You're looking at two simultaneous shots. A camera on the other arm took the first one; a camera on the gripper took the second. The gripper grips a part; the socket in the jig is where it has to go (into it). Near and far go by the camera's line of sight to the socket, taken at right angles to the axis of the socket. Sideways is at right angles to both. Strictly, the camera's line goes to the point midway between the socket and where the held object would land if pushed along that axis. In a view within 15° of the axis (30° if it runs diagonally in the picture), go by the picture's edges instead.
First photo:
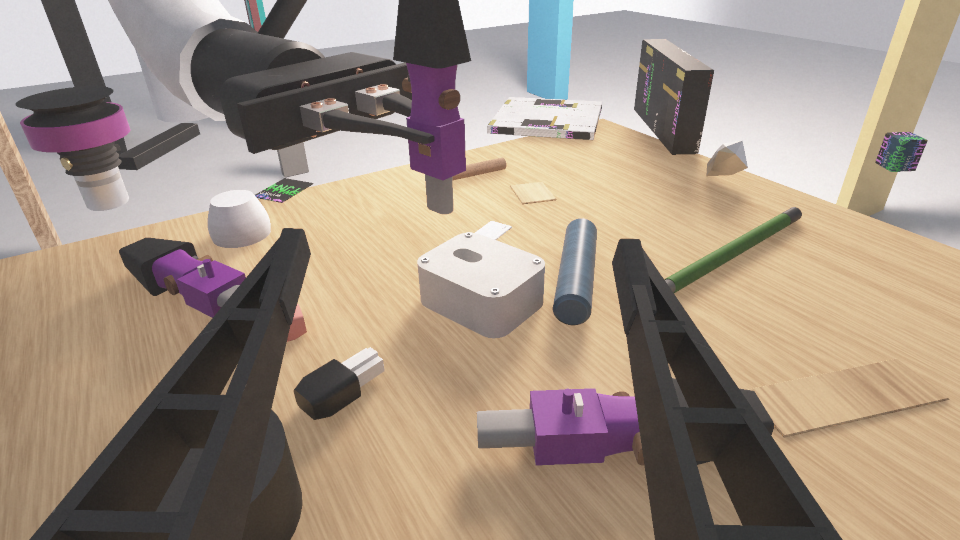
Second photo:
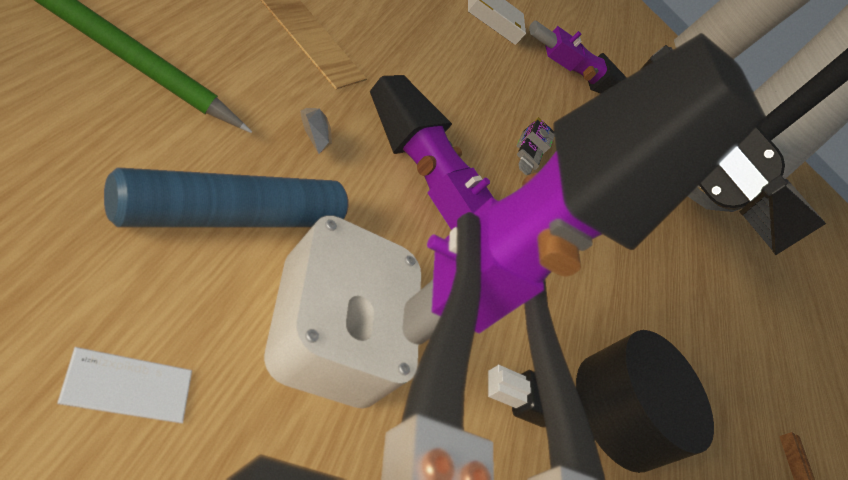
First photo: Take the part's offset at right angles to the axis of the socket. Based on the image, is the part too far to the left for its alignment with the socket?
Yes

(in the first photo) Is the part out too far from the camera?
Yes

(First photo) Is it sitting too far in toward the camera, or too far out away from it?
Too far out away from it
